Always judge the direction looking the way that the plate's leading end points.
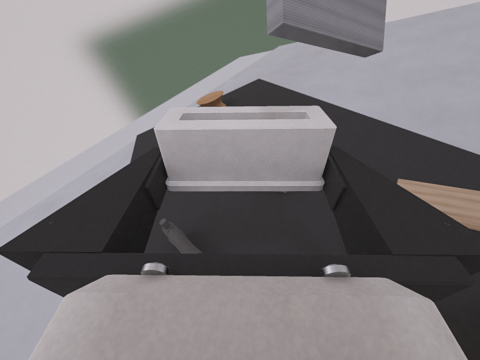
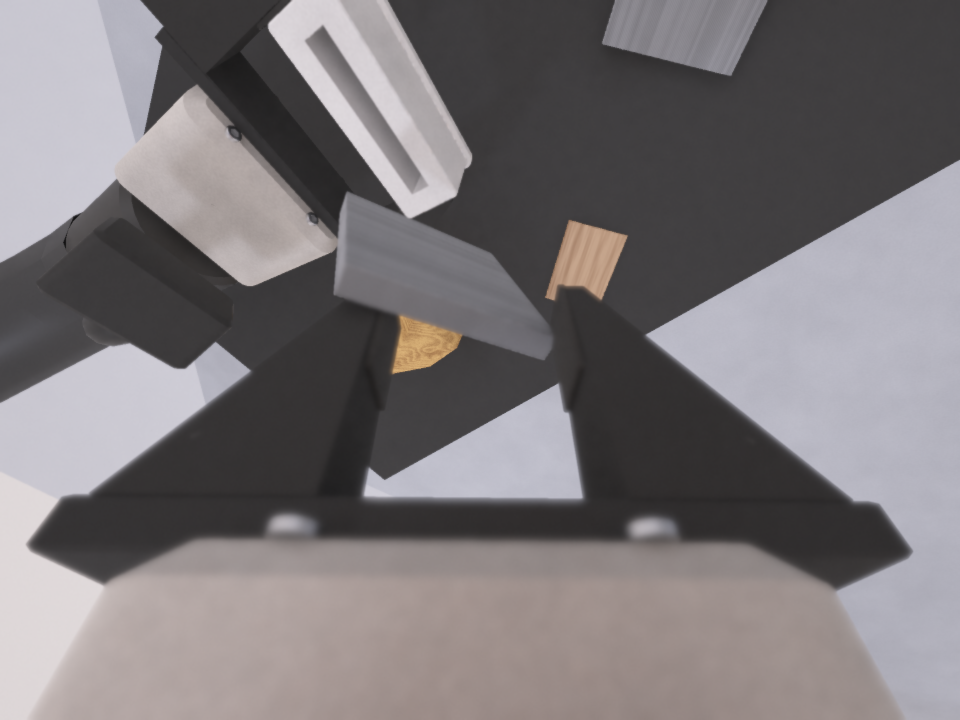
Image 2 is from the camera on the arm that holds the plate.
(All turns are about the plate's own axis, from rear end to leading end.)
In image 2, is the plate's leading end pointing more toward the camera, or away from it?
away

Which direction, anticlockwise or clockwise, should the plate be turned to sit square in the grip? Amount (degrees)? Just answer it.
anticlockwise, 26 degrees
